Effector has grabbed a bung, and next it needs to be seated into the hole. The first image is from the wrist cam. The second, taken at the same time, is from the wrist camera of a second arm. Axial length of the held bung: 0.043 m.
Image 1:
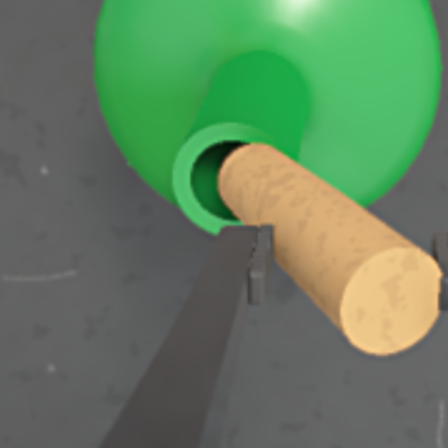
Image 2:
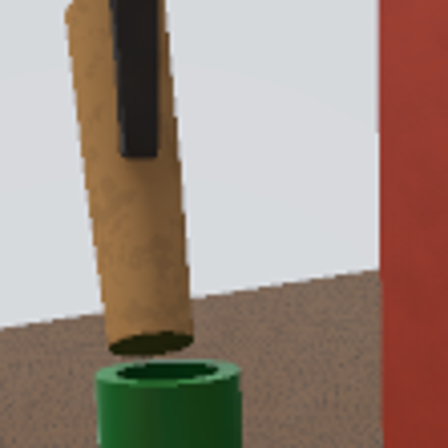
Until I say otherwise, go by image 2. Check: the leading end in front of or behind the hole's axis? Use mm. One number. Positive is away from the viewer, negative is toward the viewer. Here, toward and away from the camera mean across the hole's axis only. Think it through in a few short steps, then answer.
Image 2: leading end at [151, 344], hole at [167, 371]
Image 1: leading end at [253, 179], hole at [233, 181]
Let g be the gap along the axis, d the offset away from image 2's camera, and s the offset to the right in image 2
s ≈ -1.8 mm
In image 2 it looks 3.2 mm out along the axis: 0.98 g + 0.18 d = 3.2
In image 1 it looks 2.6 mm across the axis (right is positive): 0.99 d + 0.17 s = 2.6
Solving: g = 2.7 mm, d = 2.9 mm
=> 2.9
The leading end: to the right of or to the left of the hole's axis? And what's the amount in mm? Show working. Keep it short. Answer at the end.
Leading end at [151, 344], hole at [167, 371]
Gap along the axis ≈ 2.8 mm
Pushed straight in, it lands at [152, 367]
Its miss has a component of 15.1 px to the left
Scale that way ≈ 8.47 px/mm
Offset = 15.1 / 8.47 = 1.8 mm
=> Left, 1.8 mm
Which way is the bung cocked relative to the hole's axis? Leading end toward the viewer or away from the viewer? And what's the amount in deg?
Toward, 25 degrees
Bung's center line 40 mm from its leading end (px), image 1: [382, 291]
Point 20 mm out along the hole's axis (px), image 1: [215, 235]
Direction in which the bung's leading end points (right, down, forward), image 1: [-0.44, -0.35, 0.82]
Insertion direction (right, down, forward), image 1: [-0.01, -0.38, 0.92]
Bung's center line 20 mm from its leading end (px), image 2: [134, 185]
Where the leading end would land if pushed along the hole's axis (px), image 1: [255, 172]
